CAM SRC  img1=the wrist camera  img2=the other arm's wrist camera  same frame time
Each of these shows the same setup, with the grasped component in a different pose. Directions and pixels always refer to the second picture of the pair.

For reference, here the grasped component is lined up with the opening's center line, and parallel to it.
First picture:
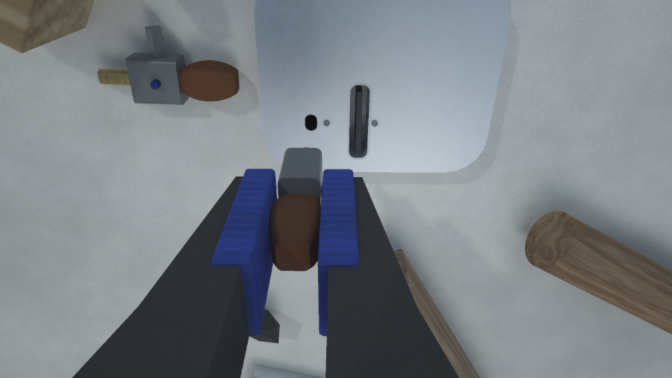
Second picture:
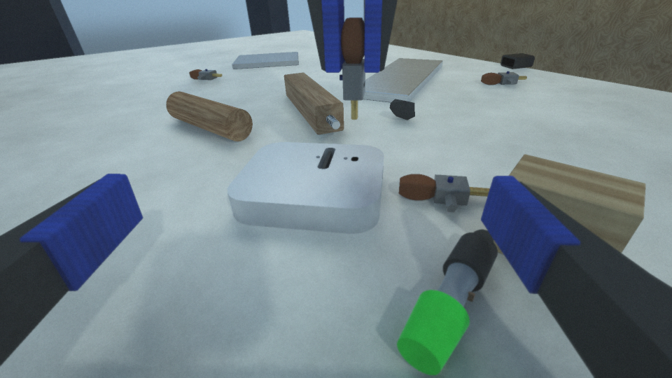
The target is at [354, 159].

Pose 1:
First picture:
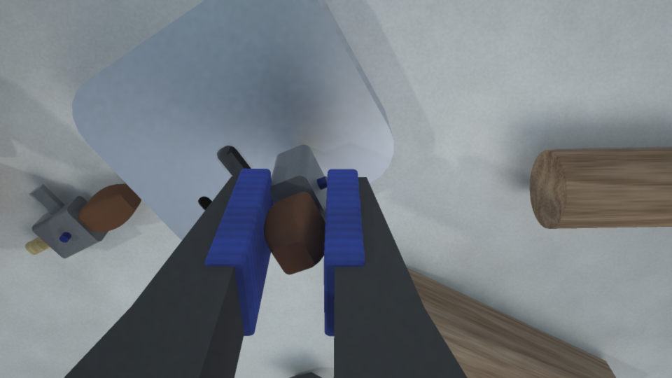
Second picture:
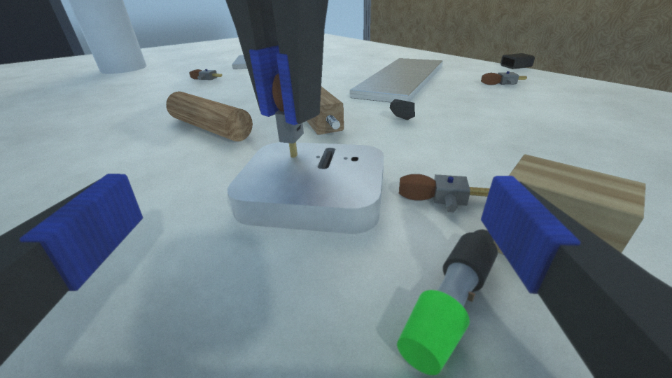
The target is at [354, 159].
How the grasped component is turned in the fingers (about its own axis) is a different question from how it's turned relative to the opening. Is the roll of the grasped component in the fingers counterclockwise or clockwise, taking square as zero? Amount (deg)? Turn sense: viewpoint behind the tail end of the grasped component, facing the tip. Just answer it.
Counterclockwise, 24 degrees
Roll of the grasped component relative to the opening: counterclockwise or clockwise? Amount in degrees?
Clockwise, 7 degrees
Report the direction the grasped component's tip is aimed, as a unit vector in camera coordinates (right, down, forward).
[0.04, 0.84, 0.55]

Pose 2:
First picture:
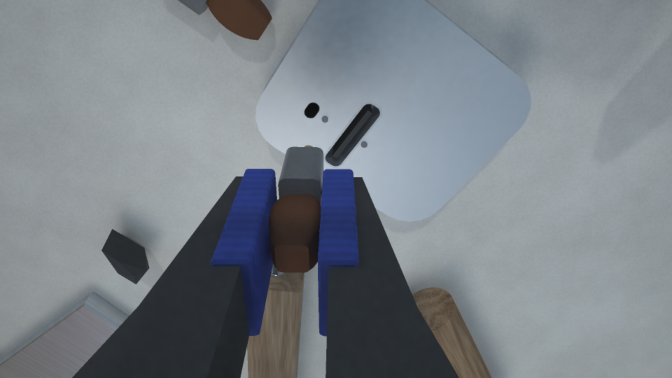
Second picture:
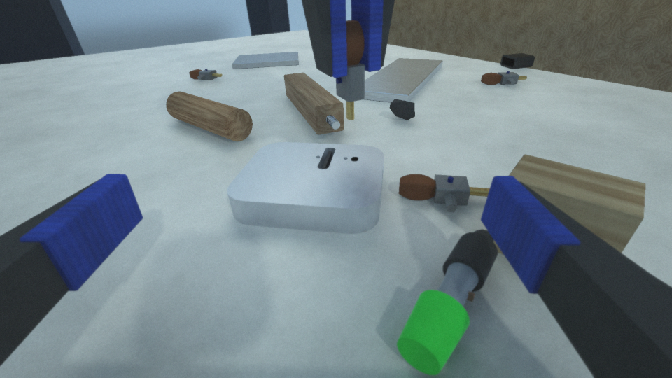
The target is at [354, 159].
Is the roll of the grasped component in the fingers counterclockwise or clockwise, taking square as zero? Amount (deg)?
0 degrees
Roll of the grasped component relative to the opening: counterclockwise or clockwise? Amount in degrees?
Counterclockwise, 34 degrees
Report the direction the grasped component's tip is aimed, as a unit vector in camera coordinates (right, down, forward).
[0.04, 0.84, 0.55]

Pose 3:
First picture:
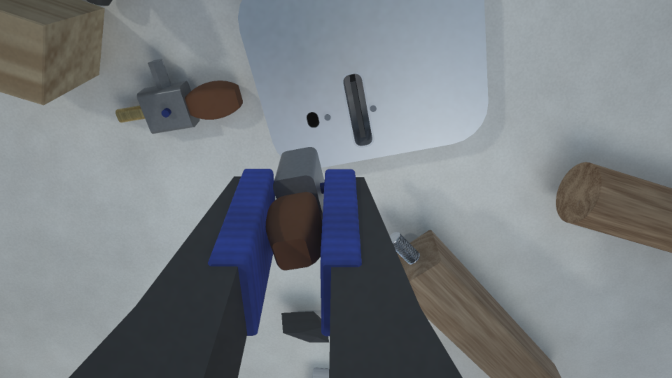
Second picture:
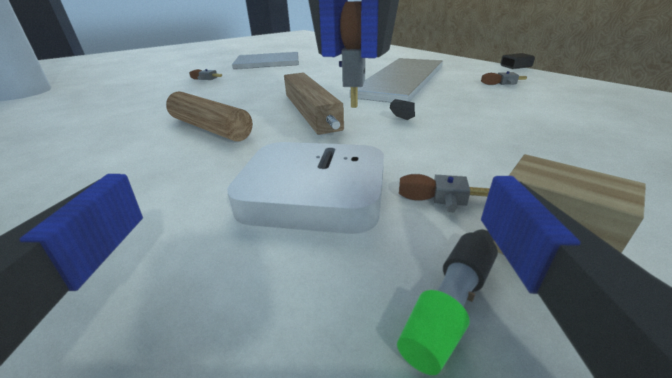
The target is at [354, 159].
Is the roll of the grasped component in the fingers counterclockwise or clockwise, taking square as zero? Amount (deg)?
Counterclockwise, 12 degrees
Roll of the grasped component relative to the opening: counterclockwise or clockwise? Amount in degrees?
0 degrees
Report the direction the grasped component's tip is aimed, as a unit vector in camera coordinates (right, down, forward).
[0.04, 0.84, 0.55]

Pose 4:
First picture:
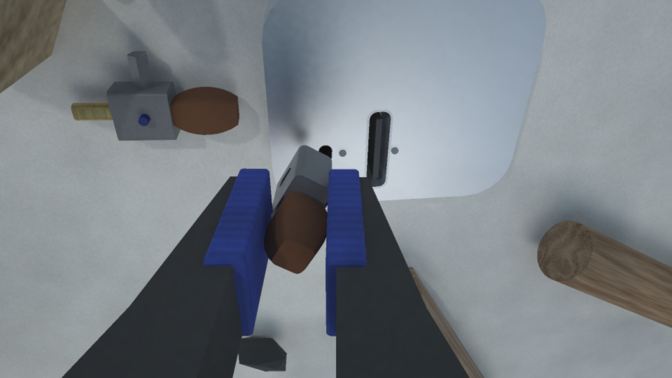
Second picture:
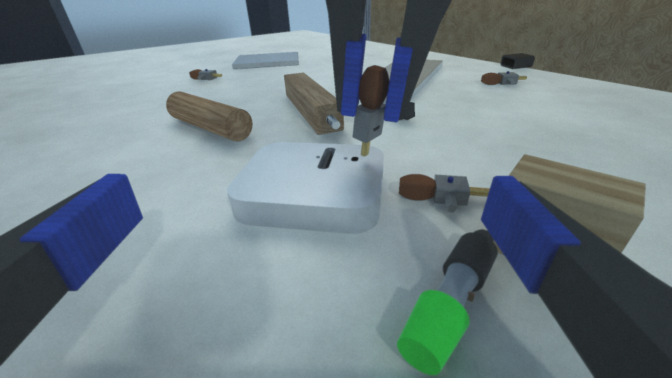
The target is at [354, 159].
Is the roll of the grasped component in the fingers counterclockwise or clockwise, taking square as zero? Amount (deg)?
Clockwise, 30 degrees
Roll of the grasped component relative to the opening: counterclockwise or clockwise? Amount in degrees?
Clockwise, 30 degrees
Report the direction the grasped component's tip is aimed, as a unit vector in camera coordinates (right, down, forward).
[-0.06, 0.79, 0.61]

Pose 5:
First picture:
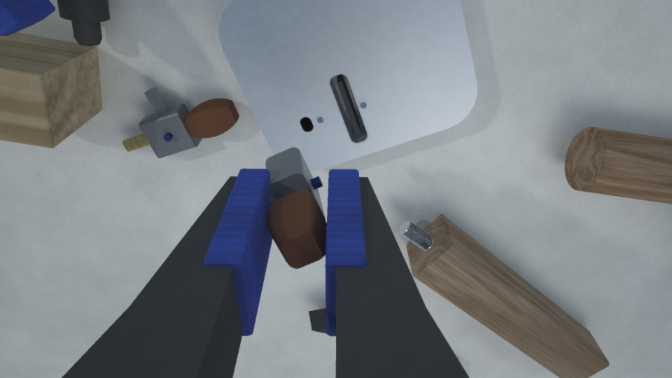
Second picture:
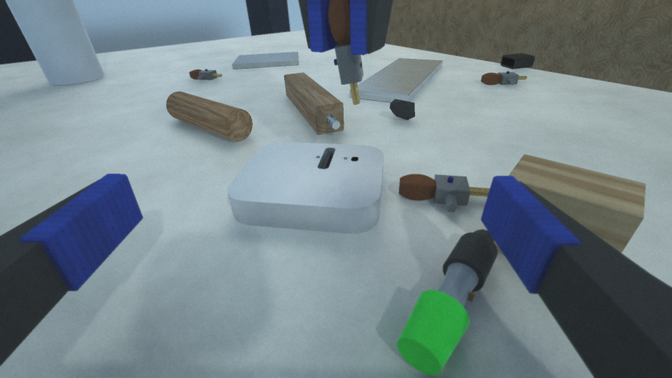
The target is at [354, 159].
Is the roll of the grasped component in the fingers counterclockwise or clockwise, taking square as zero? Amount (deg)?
Counterclockwise, 22 degrees
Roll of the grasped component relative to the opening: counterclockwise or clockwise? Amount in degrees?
Counterclockwise, 2 degrees
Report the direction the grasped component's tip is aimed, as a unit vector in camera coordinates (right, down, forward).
[0.19, 0.83, 0.52]
